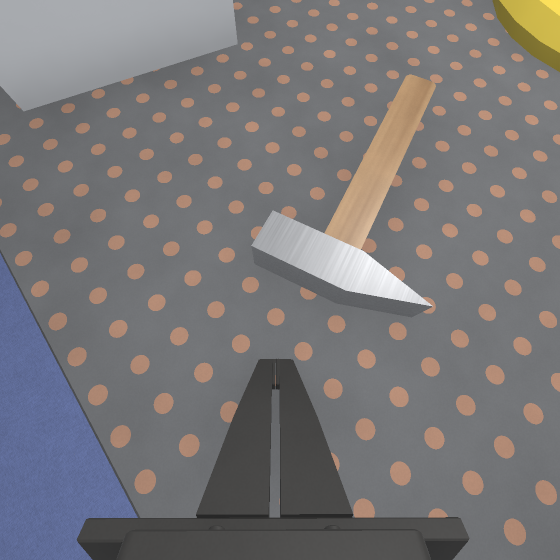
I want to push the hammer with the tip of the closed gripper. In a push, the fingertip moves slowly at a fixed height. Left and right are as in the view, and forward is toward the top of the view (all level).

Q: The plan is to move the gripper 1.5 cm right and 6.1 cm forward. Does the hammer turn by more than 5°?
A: Yes

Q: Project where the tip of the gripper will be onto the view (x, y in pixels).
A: (299, 259)
